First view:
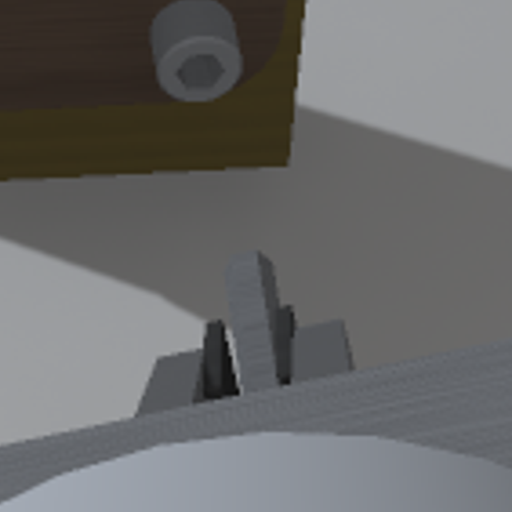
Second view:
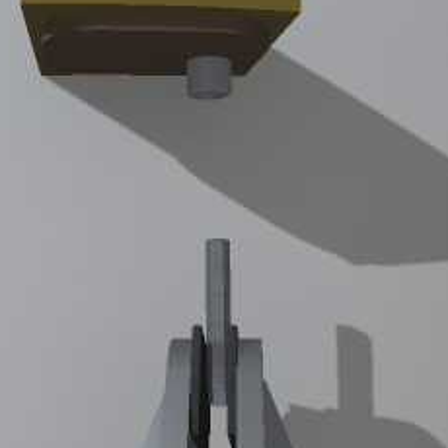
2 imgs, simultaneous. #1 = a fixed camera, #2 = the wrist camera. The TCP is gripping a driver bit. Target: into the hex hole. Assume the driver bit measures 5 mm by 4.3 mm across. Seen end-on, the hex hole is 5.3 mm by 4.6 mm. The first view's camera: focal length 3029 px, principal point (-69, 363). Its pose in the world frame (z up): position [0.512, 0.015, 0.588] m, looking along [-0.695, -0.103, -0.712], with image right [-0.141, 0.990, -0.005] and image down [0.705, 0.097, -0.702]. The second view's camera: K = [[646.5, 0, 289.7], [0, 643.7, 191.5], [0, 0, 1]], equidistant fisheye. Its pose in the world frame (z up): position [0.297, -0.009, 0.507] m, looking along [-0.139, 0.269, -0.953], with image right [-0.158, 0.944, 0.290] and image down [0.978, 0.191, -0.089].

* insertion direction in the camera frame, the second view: [-0.04, -1.00, 0.08]
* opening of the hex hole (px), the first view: (200, 72)
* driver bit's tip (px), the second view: (217, 239)
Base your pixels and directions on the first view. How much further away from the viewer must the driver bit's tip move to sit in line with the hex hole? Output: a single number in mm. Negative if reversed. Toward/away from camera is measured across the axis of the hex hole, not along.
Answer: -0.9
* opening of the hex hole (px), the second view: (209, 95)
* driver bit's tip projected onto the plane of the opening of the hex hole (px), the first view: (208, 77)
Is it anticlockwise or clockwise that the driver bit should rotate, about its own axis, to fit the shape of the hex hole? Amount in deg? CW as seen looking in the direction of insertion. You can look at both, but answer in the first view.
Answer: clockwise, 15°
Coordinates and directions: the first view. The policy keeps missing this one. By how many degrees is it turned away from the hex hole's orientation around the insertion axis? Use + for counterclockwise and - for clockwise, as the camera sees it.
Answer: 15°
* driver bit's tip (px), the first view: (247, 265)
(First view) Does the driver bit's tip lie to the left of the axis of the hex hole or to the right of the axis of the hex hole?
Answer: right
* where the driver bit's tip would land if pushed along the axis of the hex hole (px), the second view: (213, 96)
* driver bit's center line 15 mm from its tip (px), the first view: (264, 370)
